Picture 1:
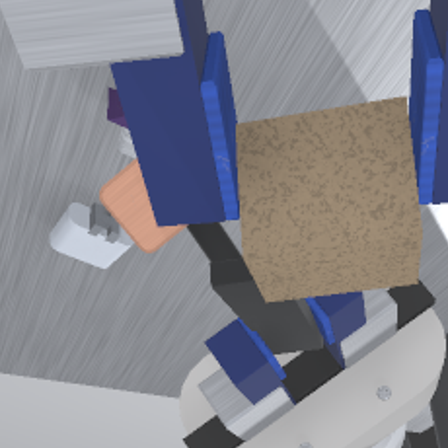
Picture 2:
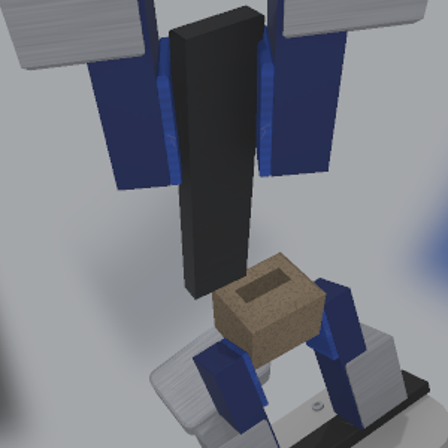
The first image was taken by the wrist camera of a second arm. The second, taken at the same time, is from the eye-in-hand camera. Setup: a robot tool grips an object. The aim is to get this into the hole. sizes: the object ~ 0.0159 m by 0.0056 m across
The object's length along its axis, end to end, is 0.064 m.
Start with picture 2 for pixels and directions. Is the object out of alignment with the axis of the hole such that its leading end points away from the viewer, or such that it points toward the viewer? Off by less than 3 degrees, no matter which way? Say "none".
none
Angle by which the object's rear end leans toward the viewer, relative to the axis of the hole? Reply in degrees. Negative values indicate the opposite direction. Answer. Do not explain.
-1
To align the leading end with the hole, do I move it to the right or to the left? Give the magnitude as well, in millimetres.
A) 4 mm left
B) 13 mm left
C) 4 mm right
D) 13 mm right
D
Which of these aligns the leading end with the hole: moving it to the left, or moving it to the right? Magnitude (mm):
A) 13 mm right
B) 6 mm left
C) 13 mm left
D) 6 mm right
A
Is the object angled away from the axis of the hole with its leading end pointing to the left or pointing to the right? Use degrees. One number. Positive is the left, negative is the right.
3
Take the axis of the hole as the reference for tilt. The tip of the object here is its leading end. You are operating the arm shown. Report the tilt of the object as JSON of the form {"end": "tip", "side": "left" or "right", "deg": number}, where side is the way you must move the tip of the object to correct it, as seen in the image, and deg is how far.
{"end": "tip", "side": "right", "deg": 3}
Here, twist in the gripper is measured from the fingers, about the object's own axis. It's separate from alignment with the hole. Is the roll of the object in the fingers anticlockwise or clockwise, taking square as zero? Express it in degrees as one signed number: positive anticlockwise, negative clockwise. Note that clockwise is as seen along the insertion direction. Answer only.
31
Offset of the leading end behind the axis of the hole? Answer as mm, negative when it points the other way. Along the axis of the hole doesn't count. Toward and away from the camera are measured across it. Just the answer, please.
-16
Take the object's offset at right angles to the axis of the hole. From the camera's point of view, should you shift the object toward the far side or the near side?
The far side
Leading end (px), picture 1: (244, 269)
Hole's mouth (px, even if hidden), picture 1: (331, 245)
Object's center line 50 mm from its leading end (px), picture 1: (289, 331)
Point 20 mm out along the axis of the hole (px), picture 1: (339, 285)
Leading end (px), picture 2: (215, 282)
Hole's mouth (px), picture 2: (263, 285)
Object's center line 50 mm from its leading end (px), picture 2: (216, 99)
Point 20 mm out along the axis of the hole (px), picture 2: (264, 236)
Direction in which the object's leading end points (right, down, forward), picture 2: [0.07, 0.60, 0.79]
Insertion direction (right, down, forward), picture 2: [0.13, 0.59, 0.79]
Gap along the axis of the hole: 19 mm
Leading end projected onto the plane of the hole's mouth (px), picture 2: (218, 327)
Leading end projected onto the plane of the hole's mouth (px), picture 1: (223, 229)
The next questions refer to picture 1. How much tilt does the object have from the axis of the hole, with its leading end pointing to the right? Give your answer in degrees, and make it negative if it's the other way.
-3
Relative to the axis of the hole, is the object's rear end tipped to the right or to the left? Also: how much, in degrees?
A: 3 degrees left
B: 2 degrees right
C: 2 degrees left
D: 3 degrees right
D
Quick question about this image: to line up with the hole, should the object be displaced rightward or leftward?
It should be displaced rightward.
